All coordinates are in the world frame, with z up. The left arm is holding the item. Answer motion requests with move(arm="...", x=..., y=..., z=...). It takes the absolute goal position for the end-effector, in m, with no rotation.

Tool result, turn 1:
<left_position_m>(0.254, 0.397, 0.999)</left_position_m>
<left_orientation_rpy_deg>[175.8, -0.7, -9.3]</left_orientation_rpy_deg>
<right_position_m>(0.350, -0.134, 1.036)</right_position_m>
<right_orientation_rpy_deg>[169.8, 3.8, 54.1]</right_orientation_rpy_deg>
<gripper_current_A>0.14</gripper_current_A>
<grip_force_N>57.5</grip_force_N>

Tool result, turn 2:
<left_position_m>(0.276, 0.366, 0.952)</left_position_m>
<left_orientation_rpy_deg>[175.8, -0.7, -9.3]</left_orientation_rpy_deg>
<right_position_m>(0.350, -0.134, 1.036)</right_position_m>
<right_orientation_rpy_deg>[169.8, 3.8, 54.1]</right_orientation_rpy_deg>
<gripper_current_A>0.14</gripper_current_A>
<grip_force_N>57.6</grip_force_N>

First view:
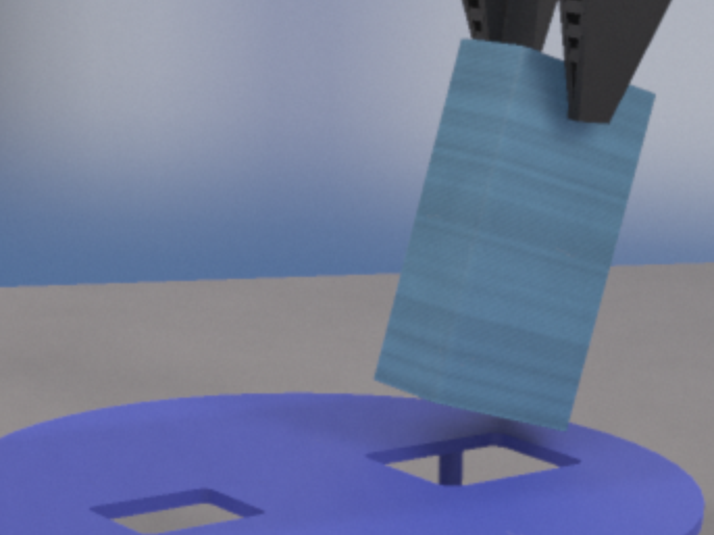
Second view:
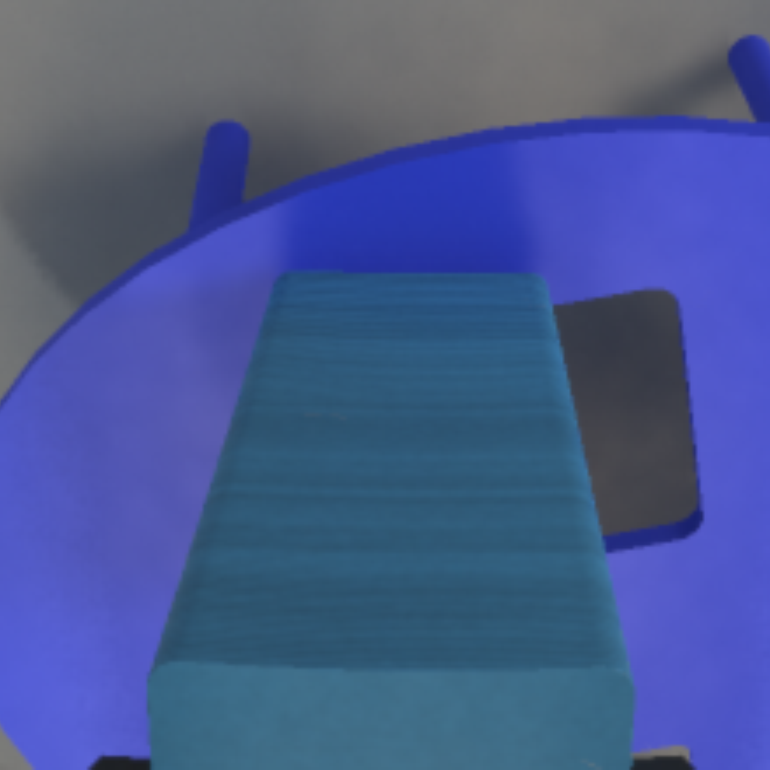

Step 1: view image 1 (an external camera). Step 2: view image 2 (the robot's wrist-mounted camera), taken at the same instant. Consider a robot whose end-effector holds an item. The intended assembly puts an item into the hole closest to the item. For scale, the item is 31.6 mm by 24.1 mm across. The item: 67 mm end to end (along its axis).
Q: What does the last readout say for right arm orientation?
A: [169.8, 3.8, 54.1]

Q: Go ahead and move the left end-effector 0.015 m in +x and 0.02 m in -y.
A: move(arm="left", x=0.291, y=0.346, z=0.952)

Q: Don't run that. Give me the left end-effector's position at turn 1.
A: (0.254, 0.397, 0.999)
